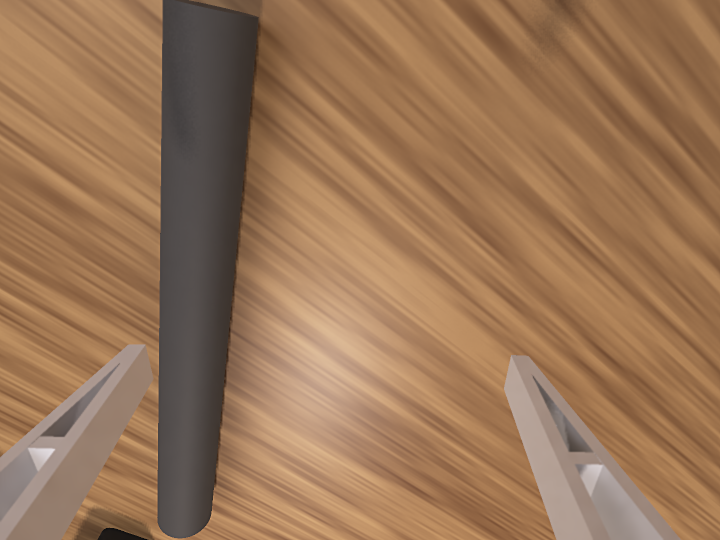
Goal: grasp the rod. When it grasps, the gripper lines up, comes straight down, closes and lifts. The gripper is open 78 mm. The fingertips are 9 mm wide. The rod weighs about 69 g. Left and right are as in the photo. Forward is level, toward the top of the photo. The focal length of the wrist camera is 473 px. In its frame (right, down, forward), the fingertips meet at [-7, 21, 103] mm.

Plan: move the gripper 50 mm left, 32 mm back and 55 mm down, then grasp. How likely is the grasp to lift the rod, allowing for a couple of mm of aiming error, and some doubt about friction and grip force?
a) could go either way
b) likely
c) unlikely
b
